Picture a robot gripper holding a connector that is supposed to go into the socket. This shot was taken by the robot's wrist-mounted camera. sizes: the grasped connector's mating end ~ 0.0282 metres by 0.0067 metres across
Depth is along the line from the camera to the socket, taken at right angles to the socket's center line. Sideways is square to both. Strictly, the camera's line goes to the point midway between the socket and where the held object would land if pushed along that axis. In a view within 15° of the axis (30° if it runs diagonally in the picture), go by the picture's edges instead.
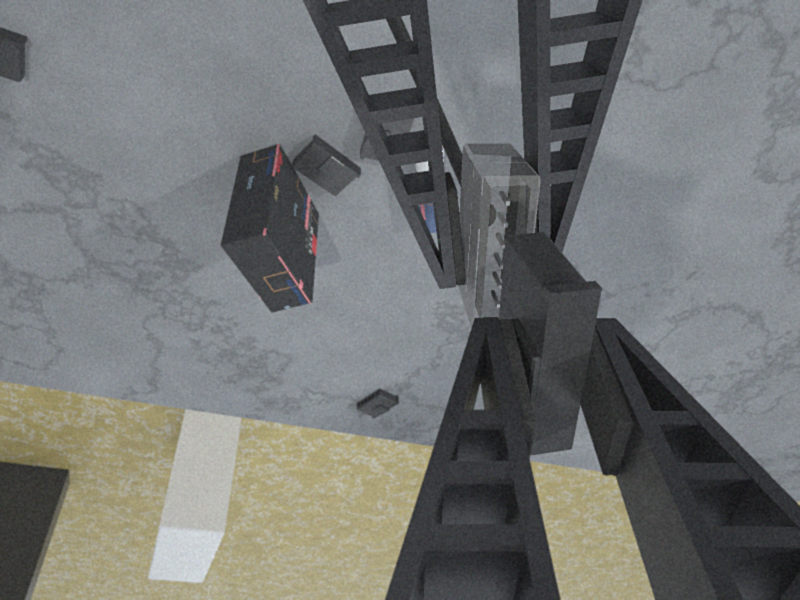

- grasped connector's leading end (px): x=517, y=307
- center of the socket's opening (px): x=504, y=260
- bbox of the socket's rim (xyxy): [480, 185, 531, 326]
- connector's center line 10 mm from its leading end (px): x=539, y=341
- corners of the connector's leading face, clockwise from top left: x=505, y=234, x=545, y=230, x=528, y=370, x=493, y=374
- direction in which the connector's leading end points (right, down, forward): [-0.17, -0.52, 0.84]
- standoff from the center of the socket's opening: 12.5 mm
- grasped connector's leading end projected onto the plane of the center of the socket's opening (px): x=502, y=275
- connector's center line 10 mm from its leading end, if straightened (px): x=532, y=338
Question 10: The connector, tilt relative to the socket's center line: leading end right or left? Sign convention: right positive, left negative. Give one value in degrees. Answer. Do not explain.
-4
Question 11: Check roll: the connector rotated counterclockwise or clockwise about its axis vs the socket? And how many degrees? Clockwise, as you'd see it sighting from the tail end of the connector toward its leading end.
2° counterclockwise
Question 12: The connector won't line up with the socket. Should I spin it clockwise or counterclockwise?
Spin it 2° clockwise.
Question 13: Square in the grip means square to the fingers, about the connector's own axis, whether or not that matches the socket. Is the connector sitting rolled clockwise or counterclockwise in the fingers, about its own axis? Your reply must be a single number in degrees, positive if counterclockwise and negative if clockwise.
1
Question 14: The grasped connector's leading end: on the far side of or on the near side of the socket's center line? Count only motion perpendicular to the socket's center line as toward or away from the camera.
far side
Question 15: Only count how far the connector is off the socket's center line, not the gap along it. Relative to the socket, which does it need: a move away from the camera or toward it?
toward
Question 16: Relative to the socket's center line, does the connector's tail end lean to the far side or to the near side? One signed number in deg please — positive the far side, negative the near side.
7
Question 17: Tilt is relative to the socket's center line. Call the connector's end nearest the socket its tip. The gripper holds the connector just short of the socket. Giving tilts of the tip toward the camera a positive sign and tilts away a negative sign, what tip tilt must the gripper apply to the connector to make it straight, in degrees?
-7°
